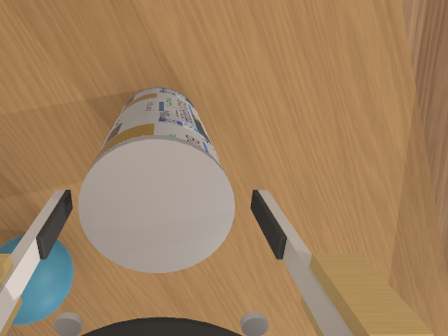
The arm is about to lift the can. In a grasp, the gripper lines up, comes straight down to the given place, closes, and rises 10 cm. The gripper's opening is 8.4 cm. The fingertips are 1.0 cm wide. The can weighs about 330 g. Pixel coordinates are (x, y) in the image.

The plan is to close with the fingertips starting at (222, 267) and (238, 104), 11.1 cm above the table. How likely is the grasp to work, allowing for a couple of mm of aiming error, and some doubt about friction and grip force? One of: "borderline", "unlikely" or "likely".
unlikely
